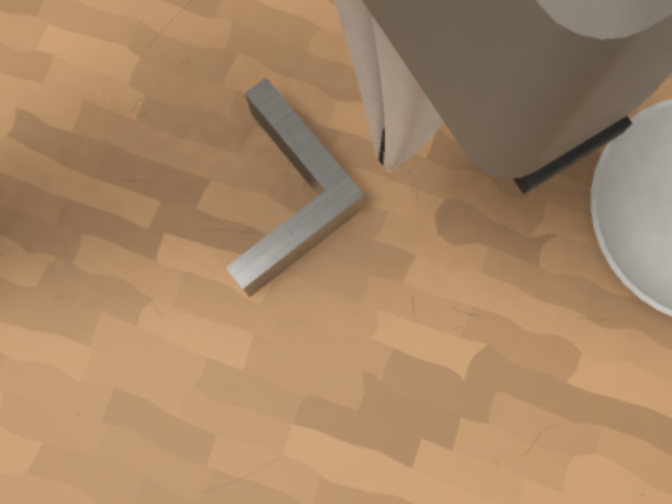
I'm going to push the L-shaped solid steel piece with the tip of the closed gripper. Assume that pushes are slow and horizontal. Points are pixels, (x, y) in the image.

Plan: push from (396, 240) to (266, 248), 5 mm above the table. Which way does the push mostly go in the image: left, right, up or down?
left

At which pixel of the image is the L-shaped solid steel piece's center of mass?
(296, 192)

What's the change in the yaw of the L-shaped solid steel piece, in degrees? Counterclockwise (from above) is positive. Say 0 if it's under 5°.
-22
